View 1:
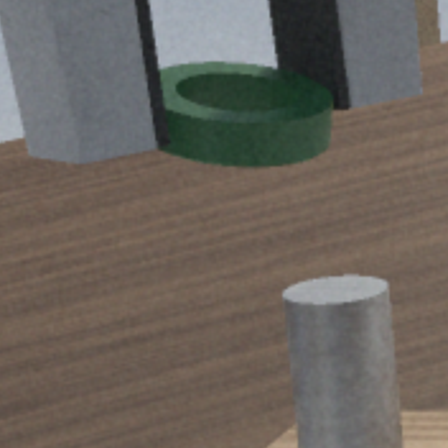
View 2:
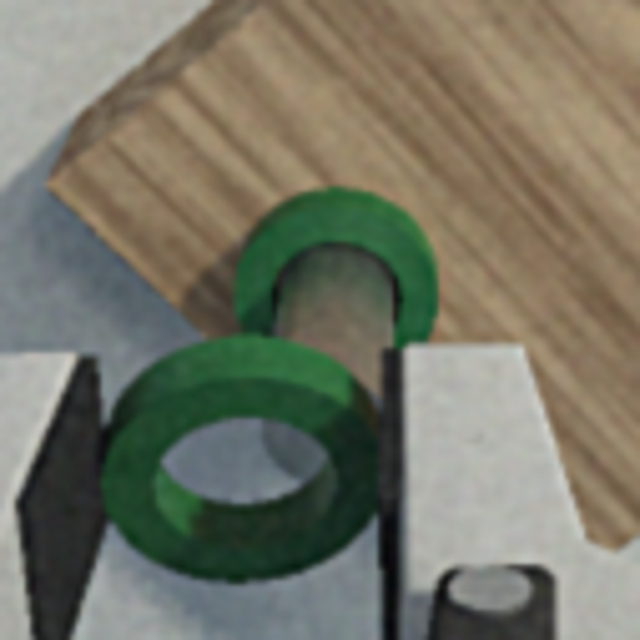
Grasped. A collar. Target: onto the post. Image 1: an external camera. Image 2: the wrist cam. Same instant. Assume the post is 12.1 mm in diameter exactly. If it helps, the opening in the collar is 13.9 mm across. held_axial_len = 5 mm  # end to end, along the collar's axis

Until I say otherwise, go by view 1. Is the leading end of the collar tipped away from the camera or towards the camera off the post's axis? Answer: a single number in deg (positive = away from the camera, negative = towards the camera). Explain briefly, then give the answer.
If it were straight, the collar would be seen about 77° from end-on
It's seen about 72° from end-on
Its rear end leans 77 - 72 = 5° towards the camera, so its leading end points away from the camera
Answer: 5

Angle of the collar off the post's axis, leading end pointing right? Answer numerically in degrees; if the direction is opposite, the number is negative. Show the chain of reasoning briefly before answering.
Leading end at (234, 136)
10 mm back along its center line: (239, 51)
If it were straight, that would be at (225, 49)
The difference has a component of 13.7 px right
At about 8.88 px/mm, that's 13.7 / 8.88 = 1.5 mm
Its rear end leans asin(1.5 / 10) = 9° that way, so its leading end points left
Answer: -9

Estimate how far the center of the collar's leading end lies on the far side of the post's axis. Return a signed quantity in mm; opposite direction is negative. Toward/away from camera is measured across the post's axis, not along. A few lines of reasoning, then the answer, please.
View 1: leading end at (234, 136), post at (335, 289)
View 2: leading end at (244, 440), post at (327, 432)
Let g be the gap along the axis, d the offset away from view 1's camera, and s the offset to the right in view 1
s ≈ -9.7 mm
In view 1 it looks 18.2 mm out along the axis: 0.97 g + 0.25 d = 18.2
In view 2 it looks 1.1 mm out along the axis: 0.54 g - 0.78 d + 0.32 s = 1.1
Solving: g = 17.1 mm, d = 6.4 mm
Answer: 6.4
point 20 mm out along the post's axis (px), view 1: (318, 116)
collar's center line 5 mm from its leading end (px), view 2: (245, 483)
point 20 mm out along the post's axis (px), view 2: (317, 563)
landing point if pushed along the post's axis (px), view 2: (260, 336)
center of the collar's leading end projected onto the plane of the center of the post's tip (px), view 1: (249, 283)

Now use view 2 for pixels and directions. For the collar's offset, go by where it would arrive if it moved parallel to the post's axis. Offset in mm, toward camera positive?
9.4 mm

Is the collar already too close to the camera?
Yes
